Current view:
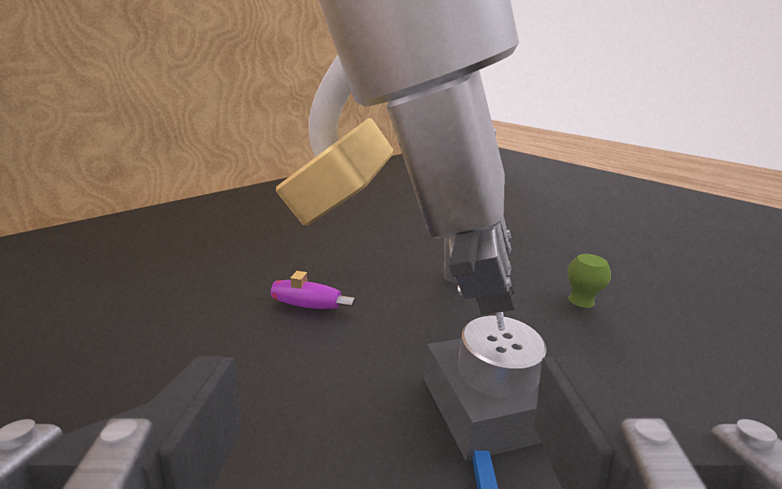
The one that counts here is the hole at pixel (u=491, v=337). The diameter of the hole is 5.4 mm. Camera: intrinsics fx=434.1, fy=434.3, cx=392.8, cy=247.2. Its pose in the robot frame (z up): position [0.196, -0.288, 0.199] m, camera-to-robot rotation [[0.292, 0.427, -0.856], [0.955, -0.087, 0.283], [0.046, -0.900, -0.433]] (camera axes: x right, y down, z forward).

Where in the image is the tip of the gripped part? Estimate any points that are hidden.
[501, 329]
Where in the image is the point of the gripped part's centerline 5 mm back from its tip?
[500, 321]
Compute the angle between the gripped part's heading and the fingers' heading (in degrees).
12.2 degrees
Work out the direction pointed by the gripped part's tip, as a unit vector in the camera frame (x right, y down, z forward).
[0.19, 0.95, 0.24]
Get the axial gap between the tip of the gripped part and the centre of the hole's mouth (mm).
7.7 mm
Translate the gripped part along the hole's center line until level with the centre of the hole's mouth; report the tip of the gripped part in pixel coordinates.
[499, 340]
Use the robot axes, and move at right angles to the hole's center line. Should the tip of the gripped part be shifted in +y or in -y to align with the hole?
-y
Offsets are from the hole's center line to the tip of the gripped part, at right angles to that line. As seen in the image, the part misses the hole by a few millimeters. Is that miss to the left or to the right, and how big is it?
To the right, 4.3 mm
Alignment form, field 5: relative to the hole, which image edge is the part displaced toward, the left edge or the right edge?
Right edge
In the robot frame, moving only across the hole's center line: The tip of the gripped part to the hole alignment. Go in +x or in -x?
-x
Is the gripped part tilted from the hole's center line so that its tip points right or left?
right
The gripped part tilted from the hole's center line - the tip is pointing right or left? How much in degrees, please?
right, 16.7 degrees
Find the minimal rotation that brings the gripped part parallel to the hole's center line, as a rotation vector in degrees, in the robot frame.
[-10, 15, 0]
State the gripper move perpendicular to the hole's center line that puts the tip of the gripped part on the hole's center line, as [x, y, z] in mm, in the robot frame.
[-3.4, -2.9, 0.0]
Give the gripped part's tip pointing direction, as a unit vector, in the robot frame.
[0.26, 0.17, -0.95]
